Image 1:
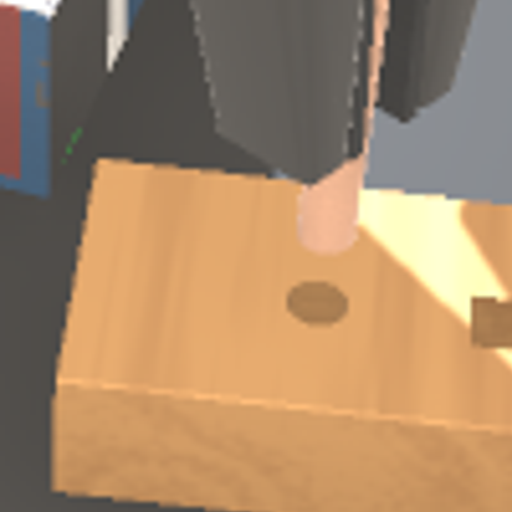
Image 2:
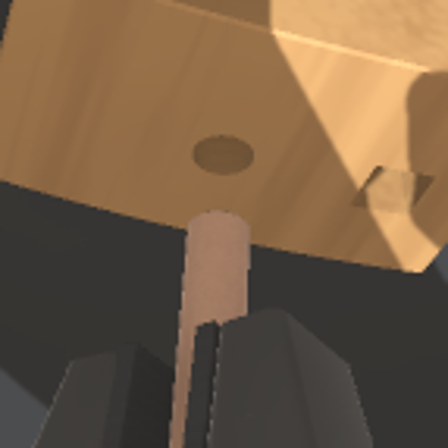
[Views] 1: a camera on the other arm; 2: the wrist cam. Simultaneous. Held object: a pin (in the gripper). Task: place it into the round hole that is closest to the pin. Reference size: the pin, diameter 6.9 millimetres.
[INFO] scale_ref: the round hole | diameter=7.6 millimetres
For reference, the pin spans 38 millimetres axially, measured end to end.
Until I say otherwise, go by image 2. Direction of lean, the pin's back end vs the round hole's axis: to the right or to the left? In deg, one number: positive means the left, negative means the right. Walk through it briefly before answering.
Tip at (218, 224)
10 mm back along its center line: (214, 295)
If it were straight, that would be at (215, 295)
The difference has a component of 0.2 px to the left
At about 9.45 px/mm, that's 0.2 / 9.45 = 0.0 mm
Its back end leans asin(0.0 / 10) = 0° that way
=> 0

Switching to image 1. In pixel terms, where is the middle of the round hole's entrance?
(317, 303)

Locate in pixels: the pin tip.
(325, 238)

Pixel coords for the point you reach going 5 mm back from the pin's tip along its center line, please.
(329, 206)

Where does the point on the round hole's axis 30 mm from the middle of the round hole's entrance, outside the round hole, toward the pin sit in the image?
(342, 114)

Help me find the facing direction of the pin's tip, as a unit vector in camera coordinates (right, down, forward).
[-0.09, 0.65, 0.76]

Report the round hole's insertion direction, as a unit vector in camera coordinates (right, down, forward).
[-0.09, 0.65, 0.75]

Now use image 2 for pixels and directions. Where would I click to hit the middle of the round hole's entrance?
(223, 155)

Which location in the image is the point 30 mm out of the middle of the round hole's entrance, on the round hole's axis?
(212, 367)

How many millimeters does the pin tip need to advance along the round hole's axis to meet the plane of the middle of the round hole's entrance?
10.9 mm

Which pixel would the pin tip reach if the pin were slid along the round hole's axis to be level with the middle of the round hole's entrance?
(222, 155)

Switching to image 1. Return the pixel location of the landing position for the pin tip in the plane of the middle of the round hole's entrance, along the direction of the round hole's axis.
(316, 303)

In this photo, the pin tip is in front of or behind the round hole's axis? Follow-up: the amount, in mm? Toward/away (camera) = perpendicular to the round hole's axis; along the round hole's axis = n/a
0.0 mm

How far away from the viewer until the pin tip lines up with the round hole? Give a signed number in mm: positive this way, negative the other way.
0.0

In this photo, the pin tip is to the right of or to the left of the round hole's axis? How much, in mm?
0.1 mm left
